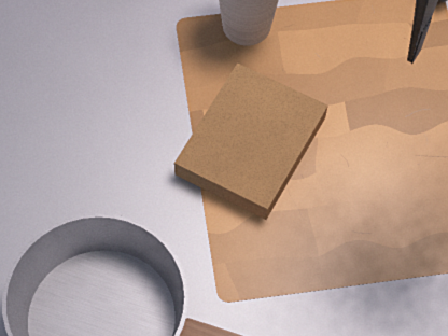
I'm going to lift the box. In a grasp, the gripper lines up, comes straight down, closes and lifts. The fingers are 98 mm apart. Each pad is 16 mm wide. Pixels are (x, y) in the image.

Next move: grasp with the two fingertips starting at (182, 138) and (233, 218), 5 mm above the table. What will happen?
It slips out as the fingers close.
